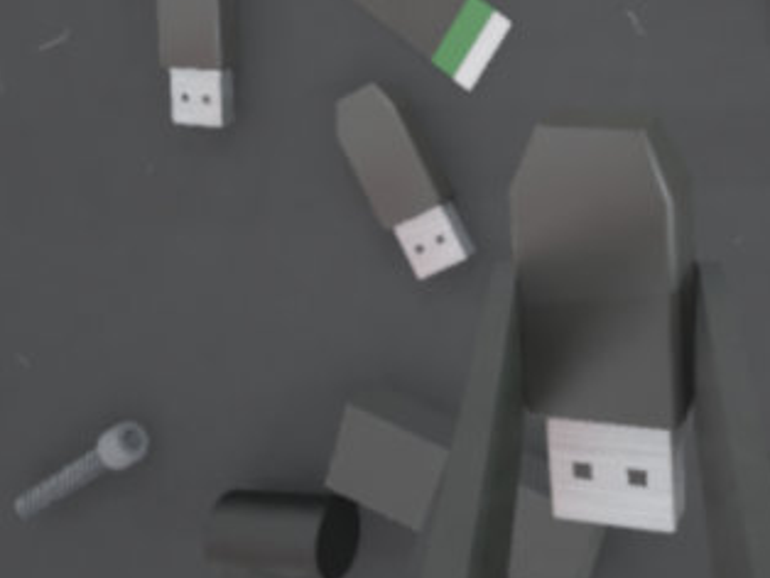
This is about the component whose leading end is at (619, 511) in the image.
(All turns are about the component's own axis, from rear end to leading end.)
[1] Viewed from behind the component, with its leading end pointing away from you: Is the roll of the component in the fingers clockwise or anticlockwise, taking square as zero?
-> Clockwise
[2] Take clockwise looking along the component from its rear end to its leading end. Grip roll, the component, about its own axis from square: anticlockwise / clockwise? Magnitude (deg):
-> 17° clockwise
